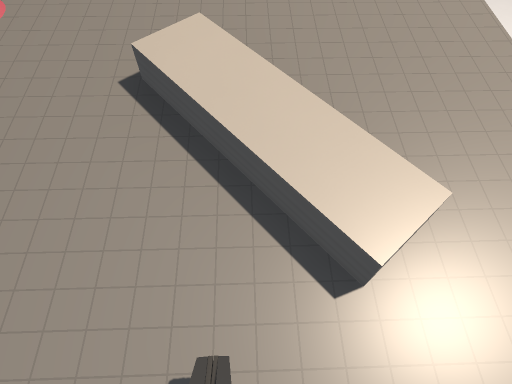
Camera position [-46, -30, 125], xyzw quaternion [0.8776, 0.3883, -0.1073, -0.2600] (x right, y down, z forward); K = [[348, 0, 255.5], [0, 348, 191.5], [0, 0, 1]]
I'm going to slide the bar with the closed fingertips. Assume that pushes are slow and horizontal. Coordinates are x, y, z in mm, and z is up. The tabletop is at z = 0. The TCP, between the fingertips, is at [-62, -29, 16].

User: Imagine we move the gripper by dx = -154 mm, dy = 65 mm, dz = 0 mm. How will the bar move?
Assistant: It slides along with almost no turn.

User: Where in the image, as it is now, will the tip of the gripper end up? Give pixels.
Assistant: [127, 32]
